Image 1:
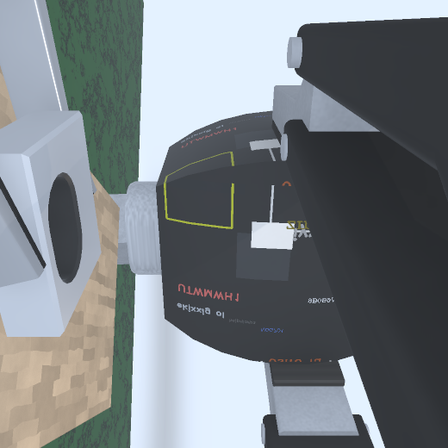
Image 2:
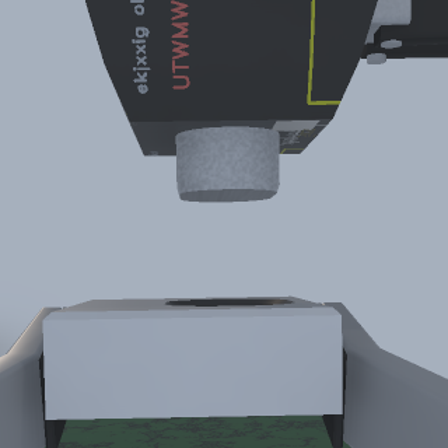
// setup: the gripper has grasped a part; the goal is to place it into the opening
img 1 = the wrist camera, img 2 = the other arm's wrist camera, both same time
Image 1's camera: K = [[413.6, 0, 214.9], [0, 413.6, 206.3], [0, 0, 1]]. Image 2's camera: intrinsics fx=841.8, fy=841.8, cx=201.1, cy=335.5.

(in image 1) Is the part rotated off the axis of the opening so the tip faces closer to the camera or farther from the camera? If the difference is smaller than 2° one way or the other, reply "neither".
neither
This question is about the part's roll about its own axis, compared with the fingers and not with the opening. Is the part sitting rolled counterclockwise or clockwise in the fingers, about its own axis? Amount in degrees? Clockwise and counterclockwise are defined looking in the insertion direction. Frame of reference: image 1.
0°
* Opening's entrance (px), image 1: (67, 228)
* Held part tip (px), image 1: (132, 228)
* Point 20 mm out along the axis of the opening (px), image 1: (136, 228)
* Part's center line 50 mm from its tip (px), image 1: (305, 228)
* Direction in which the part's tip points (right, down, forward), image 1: [-1.00, 0.00, 0.00]
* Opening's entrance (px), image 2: (228, 302)
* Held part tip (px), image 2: (227, 196)
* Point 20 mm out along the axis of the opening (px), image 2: (227, 190)
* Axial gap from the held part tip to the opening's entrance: 18.9 mm
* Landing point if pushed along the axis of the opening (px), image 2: (228, 302)
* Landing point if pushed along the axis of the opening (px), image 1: (67, 228)
